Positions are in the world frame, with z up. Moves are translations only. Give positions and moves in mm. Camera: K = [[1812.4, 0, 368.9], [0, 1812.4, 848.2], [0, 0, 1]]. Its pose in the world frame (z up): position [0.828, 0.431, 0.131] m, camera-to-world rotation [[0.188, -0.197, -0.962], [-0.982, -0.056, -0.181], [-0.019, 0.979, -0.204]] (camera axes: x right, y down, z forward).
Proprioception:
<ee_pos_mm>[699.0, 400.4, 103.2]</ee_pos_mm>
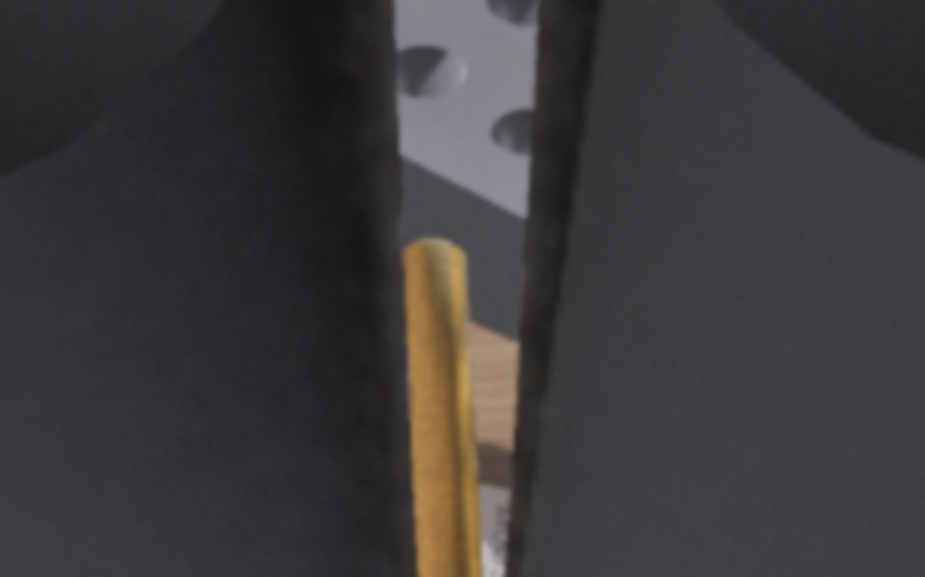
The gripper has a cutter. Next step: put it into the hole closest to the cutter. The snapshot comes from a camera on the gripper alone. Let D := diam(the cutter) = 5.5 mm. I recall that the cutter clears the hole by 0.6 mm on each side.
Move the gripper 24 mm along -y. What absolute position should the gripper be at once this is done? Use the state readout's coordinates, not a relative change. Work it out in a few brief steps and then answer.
Now at [699.0, 400.4, 103.2]
Move by [0.0, -24.0, 0.0]
x: 699.0 + 0.0 = 699.0
y: 400.4 - 24.0 = 376.4
z: 103.2 + 0.0 = 103.2
Final answer: [699.0, 376.4, 103.2]
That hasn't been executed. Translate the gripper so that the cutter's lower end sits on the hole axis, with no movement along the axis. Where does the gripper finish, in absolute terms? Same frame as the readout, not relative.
[700.3, 401.3, 103.2]
